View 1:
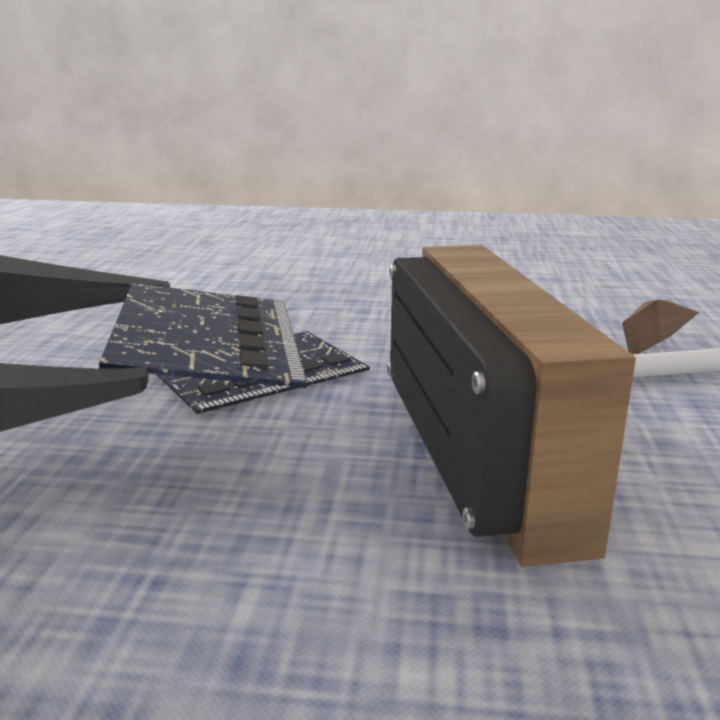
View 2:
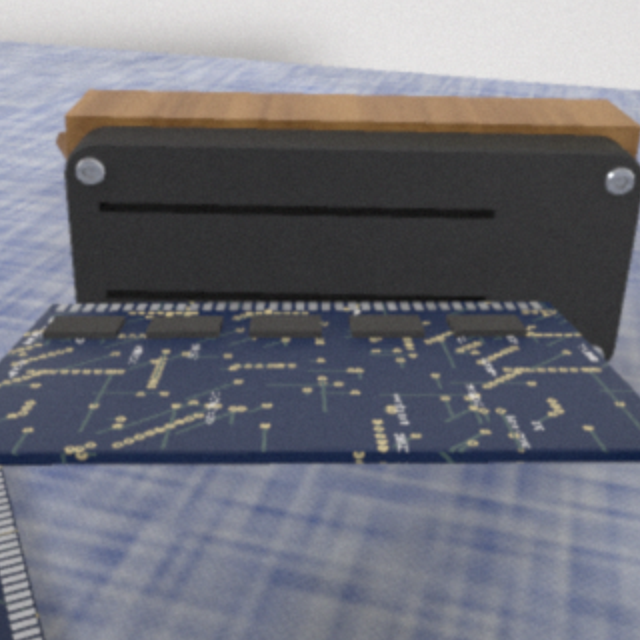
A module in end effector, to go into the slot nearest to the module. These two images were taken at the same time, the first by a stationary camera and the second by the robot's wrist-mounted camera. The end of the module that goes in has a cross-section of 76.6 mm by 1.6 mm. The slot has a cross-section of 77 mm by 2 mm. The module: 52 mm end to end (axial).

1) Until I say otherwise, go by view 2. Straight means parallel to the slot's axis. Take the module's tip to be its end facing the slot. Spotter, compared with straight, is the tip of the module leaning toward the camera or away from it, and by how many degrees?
Away from the camera, 10°
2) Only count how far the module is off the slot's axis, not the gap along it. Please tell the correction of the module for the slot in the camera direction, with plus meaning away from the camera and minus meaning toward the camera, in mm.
-1.0 mm
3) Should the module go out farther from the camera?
No
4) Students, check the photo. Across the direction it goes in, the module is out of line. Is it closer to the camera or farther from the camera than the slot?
Farther
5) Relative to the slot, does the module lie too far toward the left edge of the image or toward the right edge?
It lies too far toward the right edge.
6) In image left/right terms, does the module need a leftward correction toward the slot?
Yes
